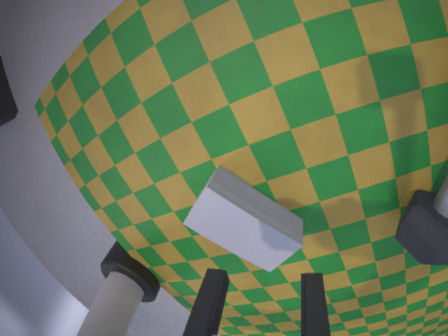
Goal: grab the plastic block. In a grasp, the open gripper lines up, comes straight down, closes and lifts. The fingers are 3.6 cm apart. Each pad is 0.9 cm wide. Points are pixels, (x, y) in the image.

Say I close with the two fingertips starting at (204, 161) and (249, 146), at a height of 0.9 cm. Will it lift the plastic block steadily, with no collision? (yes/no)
no
